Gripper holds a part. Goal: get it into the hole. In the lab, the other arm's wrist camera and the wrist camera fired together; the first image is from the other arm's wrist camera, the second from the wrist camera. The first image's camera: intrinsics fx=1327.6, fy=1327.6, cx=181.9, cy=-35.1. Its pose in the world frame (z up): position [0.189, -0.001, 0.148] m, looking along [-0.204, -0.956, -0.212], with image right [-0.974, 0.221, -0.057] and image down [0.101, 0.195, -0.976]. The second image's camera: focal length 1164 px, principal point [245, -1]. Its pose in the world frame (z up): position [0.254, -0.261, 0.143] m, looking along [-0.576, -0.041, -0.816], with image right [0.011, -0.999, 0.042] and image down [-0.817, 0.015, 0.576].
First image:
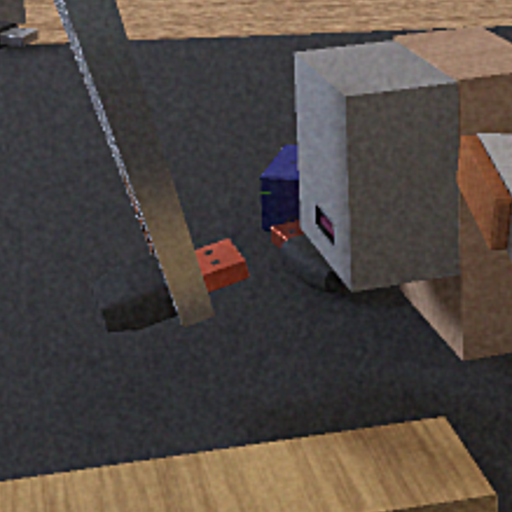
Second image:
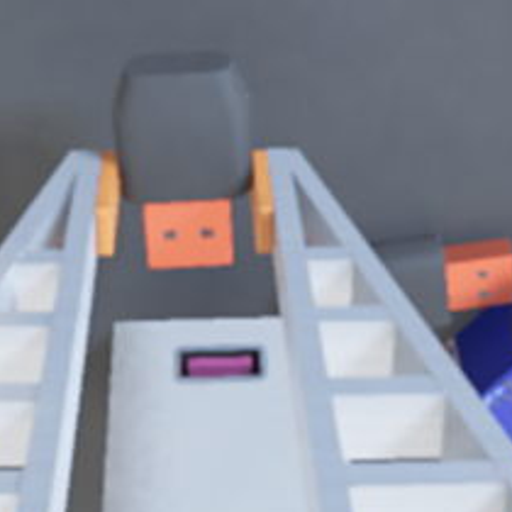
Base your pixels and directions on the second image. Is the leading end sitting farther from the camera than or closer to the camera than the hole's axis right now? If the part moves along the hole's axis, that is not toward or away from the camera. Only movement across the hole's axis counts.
Farther
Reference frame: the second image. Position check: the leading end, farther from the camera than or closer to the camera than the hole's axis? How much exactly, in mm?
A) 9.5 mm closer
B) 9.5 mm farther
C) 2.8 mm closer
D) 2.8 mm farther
D
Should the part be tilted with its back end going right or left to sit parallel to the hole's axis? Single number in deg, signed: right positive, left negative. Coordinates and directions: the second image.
2
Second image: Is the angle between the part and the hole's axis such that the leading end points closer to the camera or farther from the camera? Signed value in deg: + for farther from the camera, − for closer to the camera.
-11
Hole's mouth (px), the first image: [324, 224]
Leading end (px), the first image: [239, 257]
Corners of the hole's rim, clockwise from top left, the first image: [315, 202], [333, 224], [334, 246], [316, 224]
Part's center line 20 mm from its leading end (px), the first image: [151, 289]
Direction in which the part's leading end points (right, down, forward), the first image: [0.94, -0.29, 0.20]
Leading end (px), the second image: [190, 257]
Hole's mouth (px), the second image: [220, 363]
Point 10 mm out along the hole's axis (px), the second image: [220, 320]
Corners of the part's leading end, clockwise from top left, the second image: [150, 250], [231, 245], [232, 264], [149, 268]
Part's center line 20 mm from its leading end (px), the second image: [182, 139]
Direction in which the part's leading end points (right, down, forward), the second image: [0.04, 0.91, 0.41]
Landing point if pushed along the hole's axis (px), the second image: [193, 349]
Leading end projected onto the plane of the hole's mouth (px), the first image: [331, 243]
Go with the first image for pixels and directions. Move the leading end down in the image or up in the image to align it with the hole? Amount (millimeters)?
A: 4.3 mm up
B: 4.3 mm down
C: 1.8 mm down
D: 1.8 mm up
A
